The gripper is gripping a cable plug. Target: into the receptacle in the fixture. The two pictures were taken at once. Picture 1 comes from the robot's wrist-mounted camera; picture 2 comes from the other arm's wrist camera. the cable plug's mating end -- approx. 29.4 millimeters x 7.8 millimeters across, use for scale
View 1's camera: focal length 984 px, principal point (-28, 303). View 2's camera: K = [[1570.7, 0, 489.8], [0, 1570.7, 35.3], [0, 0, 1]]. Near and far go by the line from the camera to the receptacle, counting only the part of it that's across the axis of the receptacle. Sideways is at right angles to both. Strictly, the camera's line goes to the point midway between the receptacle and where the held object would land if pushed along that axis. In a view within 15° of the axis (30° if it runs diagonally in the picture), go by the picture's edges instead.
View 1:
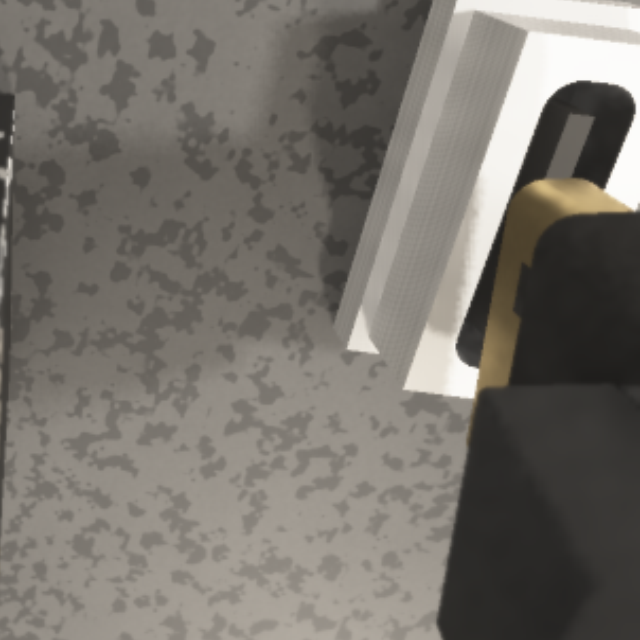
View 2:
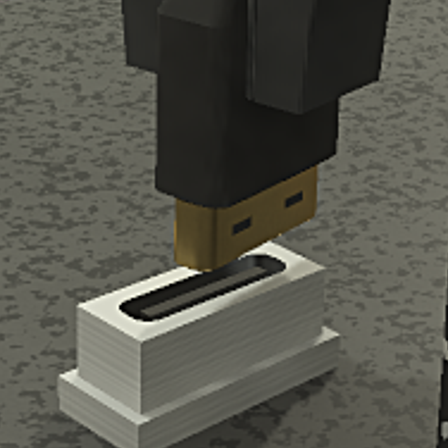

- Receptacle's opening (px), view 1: (540, 235)
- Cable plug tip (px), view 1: (528, 328)
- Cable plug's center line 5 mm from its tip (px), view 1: (553, 353)
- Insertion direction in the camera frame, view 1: [0.06, -0.43, 0.90]
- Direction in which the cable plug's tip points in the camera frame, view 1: [0.06, -0.43, 0.90]
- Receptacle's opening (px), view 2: (205, 285)
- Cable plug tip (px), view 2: (247, 236)
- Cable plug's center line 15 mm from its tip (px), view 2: (250, 148)
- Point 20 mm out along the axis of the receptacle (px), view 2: (207, 167)
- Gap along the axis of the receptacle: 7.0 mm
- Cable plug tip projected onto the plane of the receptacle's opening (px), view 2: (246, 277)
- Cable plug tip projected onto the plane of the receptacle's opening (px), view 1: (496, 296)

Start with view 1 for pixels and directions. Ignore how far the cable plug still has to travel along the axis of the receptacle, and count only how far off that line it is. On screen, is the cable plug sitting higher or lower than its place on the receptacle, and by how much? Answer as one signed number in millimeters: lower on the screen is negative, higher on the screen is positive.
-6.8 mm

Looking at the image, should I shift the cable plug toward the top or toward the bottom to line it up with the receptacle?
Shift it toward the top of the image.

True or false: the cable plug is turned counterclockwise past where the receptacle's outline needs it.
True

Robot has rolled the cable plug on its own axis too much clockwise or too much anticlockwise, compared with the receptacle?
anticlockwise

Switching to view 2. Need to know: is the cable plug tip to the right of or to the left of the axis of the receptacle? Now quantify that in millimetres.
6.4 mm right

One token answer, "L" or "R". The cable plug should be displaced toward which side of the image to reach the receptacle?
L
